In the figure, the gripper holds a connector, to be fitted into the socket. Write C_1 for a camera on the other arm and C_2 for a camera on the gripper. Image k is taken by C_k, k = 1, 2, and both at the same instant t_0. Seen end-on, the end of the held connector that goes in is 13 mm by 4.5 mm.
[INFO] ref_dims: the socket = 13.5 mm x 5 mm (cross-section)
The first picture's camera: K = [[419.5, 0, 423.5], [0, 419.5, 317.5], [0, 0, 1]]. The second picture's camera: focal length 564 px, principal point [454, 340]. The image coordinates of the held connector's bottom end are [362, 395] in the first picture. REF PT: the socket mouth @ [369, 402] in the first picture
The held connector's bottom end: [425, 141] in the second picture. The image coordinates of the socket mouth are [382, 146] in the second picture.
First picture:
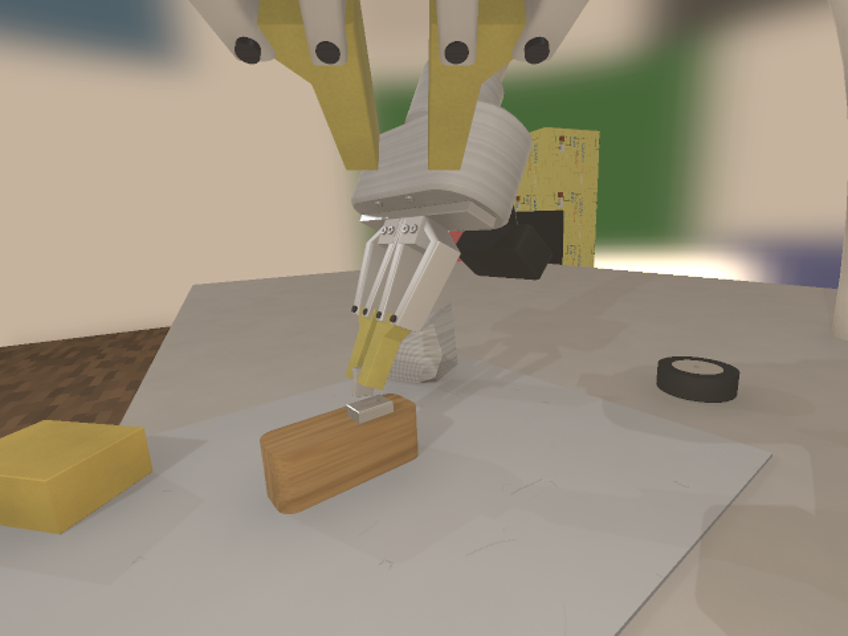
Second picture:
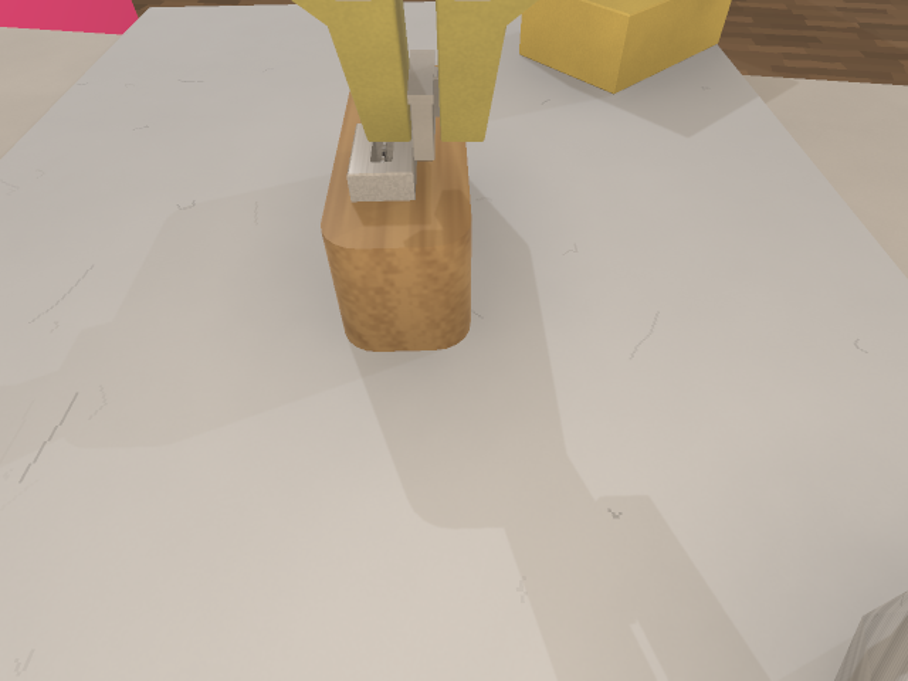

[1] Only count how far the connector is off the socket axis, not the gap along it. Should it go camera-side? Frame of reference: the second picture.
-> No.

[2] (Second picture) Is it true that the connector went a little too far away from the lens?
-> No

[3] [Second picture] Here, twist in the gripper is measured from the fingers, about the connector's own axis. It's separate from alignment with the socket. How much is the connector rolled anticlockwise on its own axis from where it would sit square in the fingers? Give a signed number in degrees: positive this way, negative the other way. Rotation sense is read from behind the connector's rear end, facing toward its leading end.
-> 0

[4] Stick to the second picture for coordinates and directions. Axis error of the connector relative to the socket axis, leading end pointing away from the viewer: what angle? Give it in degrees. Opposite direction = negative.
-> 11

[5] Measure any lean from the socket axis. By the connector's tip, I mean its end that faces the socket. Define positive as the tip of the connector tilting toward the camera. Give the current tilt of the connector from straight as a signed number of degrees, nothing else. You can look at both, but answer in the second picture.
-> -11

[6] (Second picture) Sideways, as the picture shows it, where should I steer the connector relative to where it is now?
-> Further left

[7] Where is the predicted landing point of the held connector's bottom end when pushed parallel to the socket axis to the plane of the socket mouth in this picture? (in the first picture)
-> [362, 397]

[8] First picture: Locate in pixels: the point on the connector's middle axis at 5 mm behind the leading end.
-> [363, 387]

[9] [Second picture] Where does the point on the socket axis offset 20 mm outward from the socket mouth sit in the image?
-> [372, 54]

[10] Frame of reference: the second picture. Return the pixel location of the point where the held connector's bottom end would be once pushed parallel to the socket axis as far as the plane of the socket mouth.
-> [425, 147]

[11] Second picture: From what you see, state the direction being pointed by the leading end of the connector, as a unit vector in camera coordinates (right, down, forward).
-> [0.00, 0.51, 0.86]

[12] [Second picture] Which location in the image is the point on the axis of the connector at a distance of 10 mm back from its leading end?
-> [423, 102]

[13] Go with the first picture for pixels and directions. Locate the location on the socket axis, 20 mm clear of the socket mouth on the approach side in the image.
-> [367, 370]

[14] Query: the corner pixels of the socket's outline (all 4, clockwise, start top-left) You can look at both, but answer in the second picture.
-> [374, 131], [395, 131], [392, 161], [369, 162]

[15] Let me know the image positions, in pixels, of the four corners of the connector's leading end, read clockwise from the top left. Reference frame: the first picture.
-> [350, 395], [369, 393], [373, 395], [354, 397]

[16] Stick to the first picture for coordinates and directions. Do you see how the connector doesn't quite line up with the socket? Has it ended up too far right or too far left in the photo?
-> It's ended up too far left.

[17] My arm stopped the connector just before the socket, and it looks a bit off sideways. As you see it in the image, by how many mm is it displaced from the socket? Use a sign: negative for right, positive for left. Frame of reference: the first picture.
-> +4.0 mm
